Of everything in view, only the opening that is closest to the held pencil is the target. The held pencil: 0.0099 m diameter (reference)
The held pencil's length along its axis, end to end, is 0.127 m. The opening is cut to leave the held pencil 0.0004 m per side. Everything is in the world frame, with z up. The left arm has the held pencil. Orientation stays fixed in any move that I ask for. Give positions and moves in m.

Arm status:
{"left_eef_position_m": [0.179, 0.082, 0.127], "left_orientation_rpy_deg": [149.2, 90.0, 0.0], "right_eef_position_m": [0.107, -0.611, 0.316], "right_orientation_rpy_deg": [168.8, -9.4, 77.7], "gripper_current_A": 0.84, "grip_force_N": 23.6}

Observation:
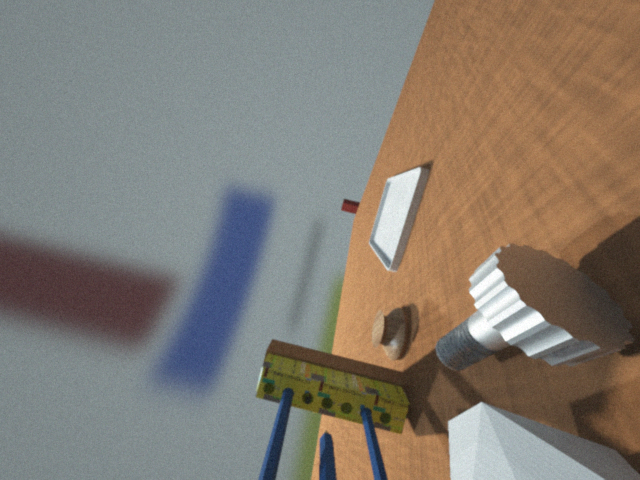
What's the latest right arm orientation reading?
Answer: [168.8, -9.4, 77.7]

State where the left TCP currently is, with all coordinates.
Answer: [0.179, 0.082, 0.127]

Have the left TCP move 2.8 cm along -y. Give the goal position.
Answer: [0.179, 0.054, 0.127]
